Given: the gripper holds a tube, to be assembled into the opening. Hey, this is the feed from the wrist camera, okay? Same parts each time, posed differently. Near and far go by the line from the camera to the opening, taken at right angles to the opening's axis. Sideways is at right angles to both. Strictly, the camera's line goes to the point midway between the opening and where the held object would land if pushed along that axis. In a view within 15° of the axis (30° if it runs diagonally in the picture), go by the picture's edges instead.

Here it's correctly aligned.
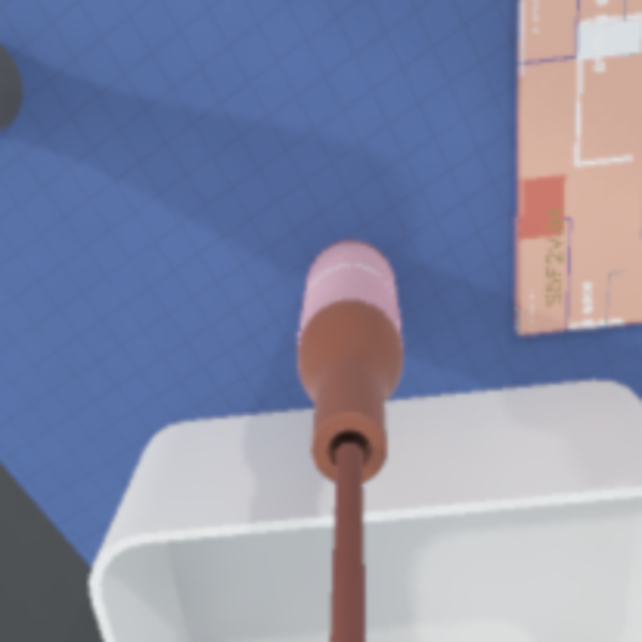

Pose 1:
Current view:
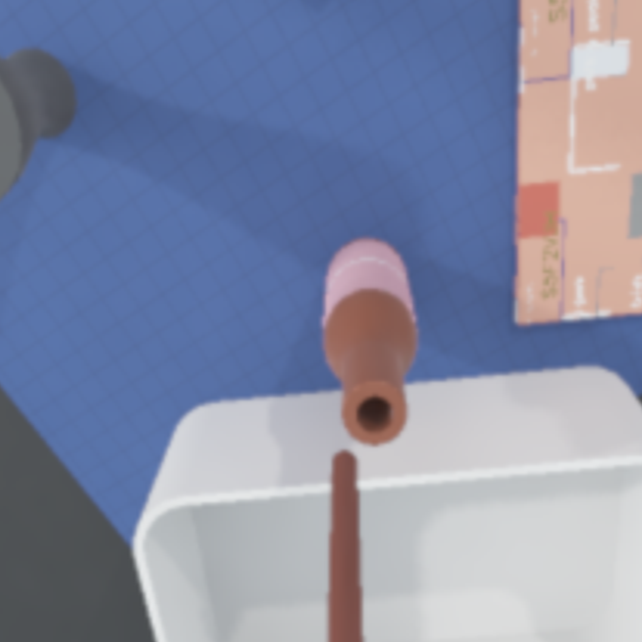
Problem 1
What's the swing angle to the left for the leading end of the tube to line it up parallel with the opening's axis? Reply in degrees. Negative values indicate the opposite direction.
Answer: 0

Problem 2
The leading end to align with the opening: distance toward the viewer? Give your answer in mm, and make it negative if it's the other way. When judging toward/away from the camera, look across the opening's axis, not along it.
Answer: -4.1

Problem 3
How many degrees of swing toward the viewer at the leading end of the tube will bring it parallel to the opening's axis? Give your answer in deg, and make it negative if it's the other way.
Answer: 0

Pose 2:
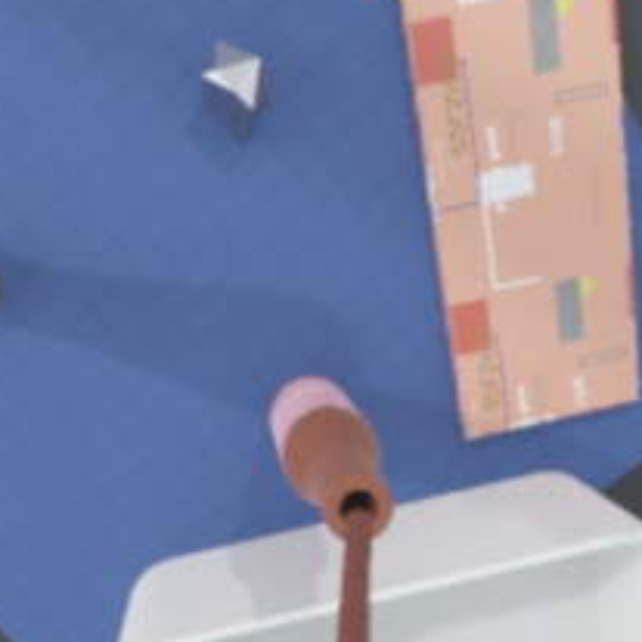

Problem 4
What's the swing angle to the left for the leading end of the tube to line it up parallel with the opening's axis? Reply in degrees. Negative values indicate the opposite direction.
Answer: 10

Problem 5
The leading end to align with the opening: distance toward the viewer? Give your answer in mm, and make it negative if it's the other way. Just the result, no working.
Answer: -0.8

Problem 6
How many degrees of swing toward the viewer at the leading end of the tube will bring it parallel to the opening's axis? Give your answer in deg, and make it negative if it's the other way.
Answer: 0

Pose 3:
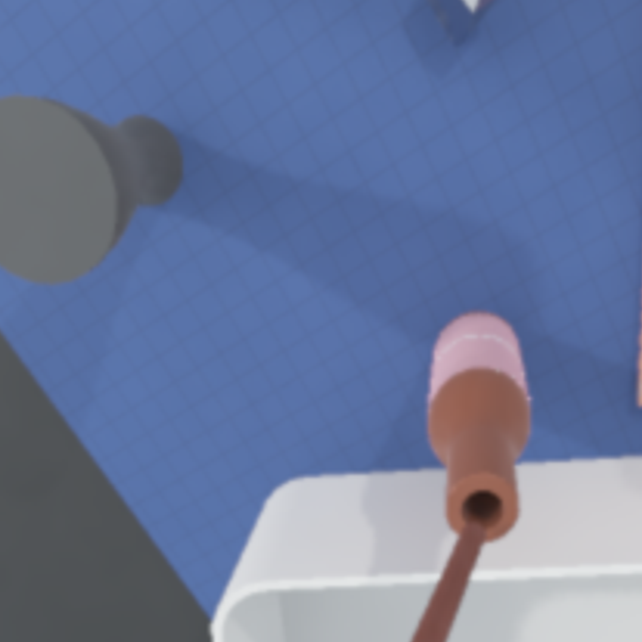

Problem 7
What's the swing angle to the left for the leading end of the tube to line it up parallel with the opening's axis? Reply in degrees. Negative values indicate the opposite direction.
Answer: 8

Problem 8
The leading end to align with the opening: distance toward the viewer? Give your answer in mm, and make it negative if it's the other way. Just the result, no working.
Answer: 2.8

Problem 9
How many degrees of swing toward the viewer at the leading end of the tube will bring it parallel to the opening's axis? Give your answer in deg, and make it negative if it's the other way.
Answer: 6

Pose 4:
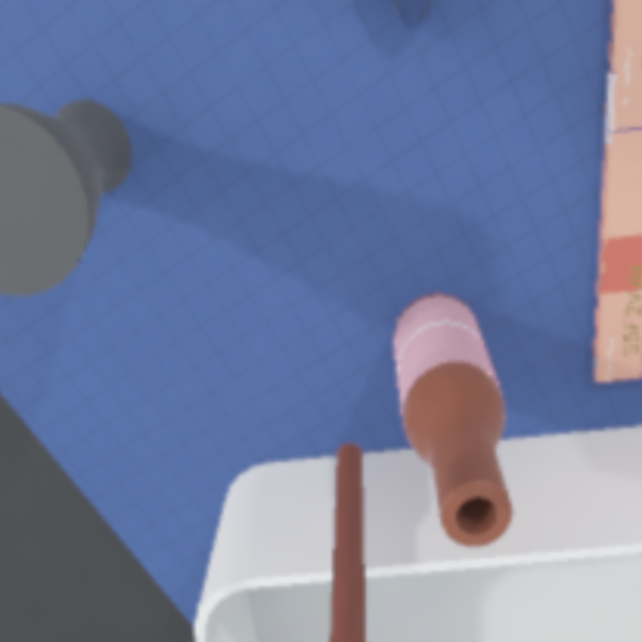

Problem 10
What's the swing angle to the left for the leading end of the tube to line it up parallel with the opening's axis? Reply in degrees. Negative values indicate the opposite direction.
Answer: 0

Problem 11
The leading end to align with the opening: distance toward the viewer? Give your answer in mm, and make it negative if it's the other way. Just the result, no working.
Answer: -19.7

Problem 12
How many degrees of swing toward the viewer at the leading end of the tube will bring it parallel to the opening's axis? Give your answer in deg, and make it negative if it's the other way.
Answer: 0

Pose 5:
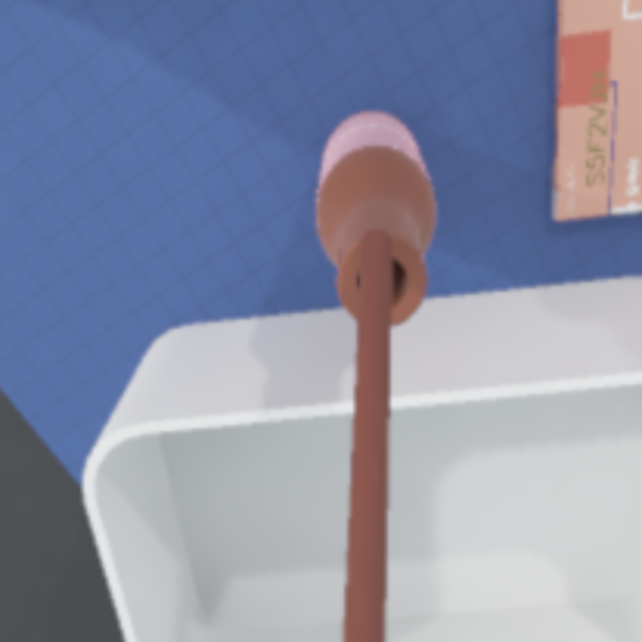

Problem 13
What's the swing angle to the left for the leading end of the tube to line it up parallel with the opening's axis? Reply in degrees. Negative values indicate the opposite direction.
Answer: 2

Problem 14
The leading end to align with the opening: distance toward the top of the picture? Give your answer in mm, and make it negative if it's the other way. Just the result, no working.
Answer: -6.3

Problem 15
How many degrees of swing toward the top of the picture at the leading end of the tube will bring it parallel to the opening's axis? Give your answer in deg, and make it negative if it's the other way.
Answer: -21

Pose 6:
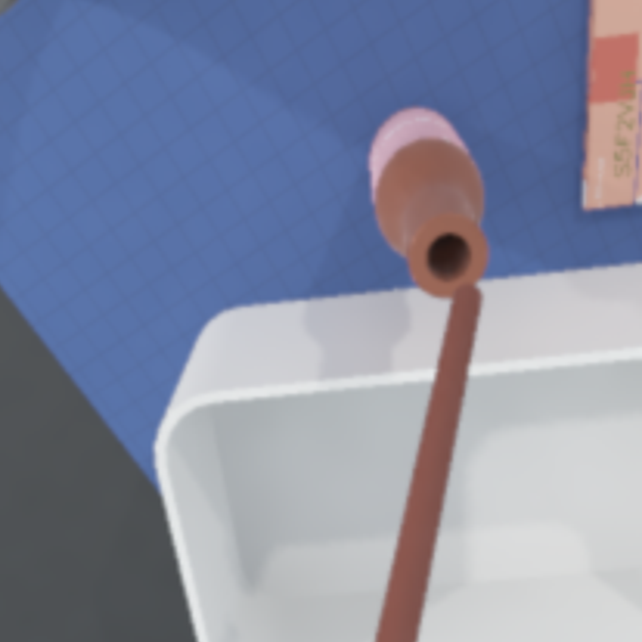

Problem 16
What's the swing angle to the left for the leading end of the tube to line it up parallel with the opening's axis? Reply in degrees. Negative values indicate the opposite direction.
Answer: 11

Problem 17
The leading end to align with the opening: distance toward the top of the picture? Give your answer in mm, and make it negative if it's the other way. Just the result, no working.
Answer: 0.9

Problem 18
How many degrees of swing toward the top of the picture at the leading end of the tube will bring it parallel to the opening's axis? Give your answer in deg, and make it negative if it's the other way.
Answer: -16

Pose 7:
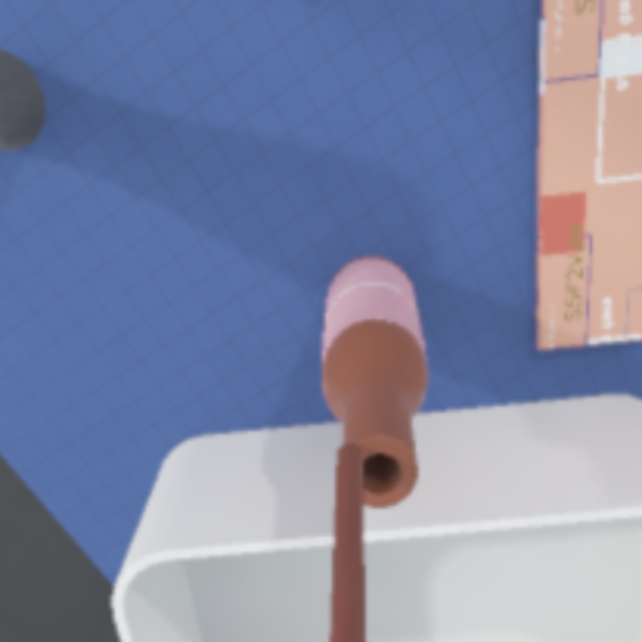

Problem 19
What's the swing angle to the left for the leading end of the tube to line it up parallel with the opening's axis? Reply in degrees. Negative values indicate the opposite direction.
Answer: 0

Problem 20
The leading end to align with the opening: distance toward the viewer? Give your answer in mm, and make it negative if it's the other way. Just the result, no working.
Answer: -4.1

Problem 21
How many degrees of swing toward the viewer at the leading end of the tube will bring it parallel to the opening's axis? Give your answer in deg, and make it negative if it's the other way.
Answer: 0
